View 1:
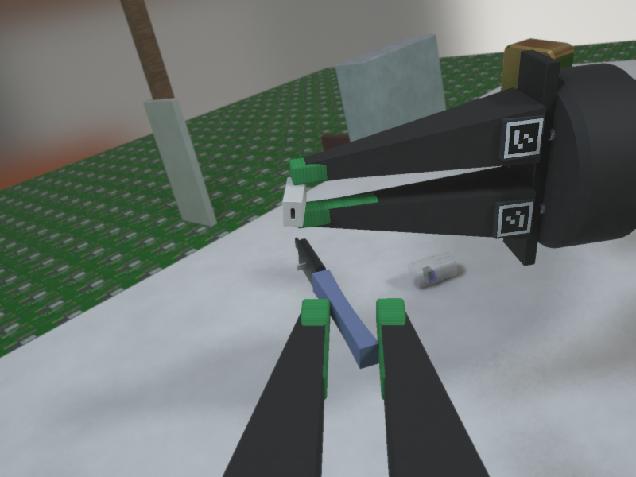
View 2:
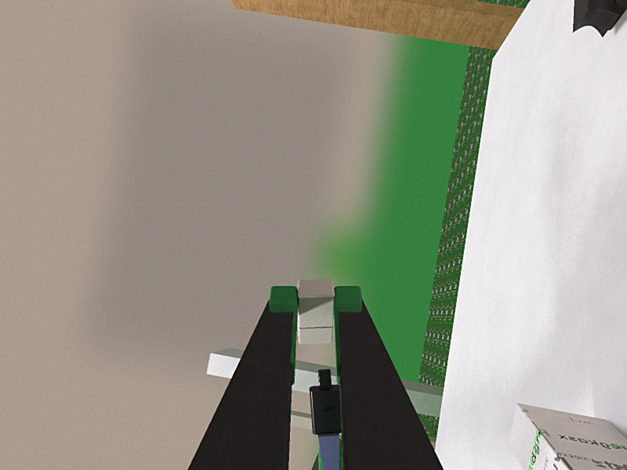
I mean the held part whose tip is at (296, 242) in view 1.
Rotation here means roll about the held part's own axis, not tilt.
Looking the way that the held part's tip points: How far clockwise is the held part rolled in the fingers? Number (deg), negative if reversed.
+1
